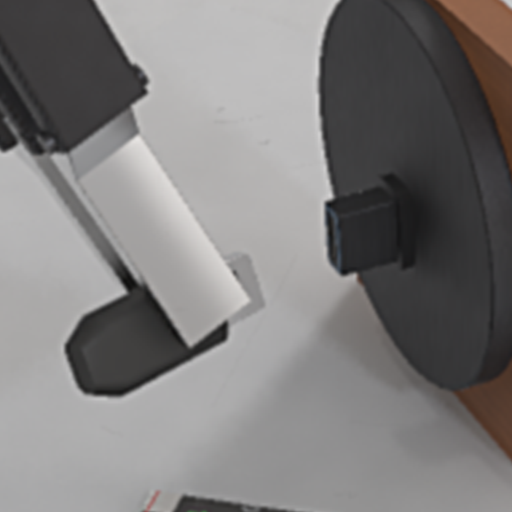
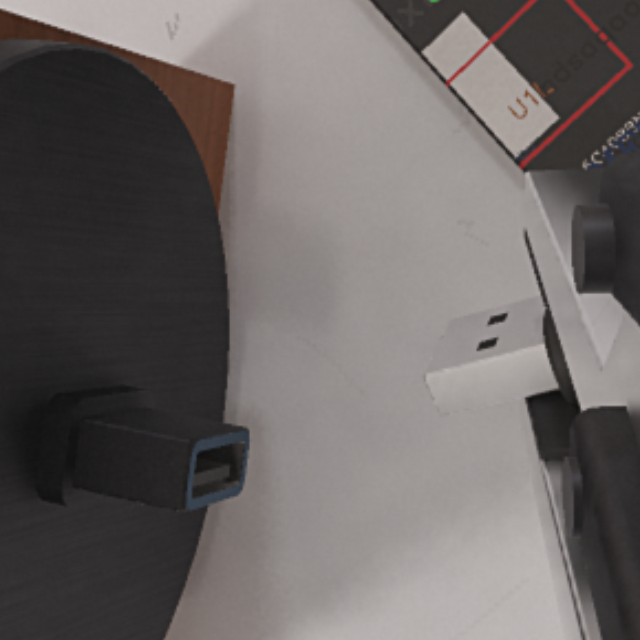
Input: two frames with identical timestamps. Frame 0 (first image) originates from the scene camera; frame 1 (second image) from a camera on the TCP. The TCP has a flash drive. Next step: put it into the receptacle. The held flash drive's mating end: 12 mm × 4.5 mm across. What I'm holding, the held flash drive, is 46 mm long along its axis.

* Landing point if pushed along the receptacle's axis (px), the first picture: [360, 248]
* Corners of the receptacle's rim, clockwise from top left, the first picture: [326, 208], [335, 219], [338, 270], [329, 259]
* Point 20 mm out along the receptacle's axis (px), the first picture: [243, 264]
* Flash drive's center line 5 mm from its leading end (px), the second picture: [494, 354]

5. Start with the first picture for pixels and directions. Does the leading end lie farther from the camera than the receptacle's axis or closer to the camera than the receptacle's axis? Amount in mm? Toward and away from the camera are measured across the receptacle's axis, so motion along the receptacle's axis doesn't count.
Closer, 15.9 mm

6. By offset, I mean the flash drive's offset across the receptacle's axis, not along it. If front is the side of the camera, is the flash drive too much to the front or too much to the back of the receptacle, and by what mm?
Too much to the front, 15.9 mm.
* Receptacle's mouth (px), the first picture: [332, 239]

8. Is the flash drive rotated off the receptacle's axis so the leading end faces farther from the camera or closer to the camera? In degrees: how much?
Farther, 21.5°

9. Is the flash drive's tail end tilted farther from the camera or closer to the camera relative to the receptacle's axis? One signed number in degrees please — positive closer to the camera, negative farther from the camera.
+21.5
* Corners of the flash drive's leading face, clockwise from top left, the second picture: [448, 319], [464, 359], [439, 418], [421, 376]
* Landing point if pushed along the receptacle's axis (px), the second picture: [212, 328]

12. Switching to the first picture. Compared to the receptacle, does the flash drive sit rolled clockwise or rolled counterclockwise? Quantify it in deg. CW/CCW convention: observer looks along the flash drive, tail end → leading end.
Counterclockwise, 24.9°

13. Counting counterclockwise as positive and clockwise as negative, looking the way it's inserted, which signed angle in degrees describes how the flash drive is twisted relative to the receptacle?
24.9°
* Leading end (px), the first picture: [250, 279]
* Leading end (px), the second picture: [444, 367]
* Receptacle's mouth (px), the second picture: [218, 468]
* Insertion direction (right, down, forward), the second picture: [-0.90, -0.16, 0.40]
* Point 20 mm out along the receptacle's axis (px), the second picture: [399, 506]
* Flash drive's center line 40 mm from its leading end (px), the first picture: [101, 357]

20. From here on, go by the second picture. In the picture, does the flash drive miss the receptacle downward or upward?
It misses upward in the picture.

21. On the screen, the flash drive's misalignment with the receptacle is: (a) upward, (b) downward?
(a) upward
